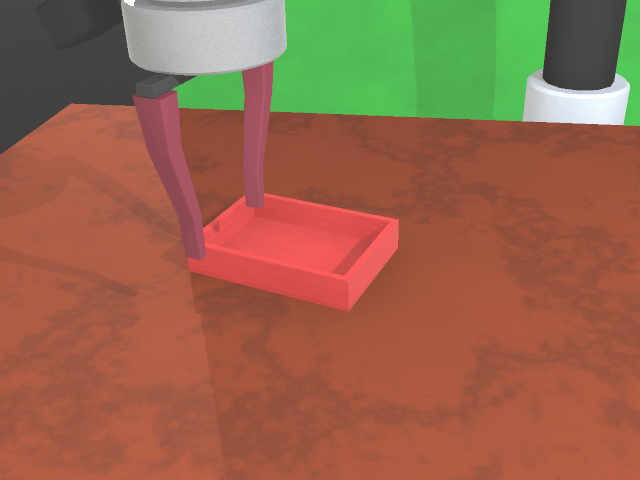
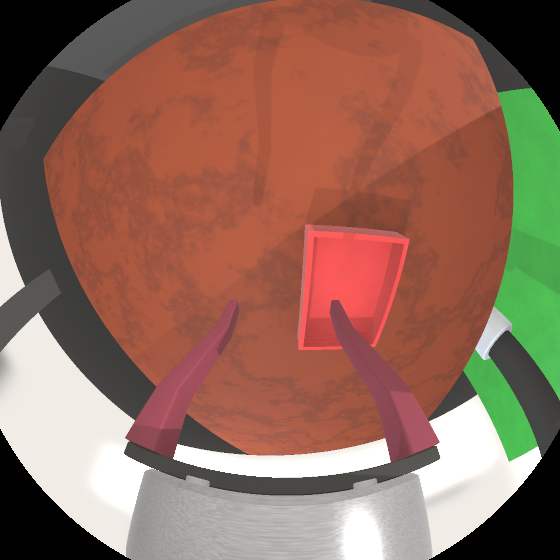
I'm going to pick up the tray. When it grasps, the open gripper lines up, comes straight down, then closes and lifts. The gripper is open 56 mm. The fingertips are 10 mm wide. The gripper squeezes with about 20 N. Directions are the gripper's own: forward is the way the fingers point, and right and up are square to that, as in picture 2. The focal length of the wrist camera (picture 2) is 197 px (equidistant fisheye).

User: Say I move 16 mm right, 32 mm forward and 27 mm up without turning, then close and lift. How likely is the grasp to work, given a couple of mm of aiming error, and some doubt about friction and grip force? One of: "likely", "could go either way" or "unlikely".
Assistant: likely
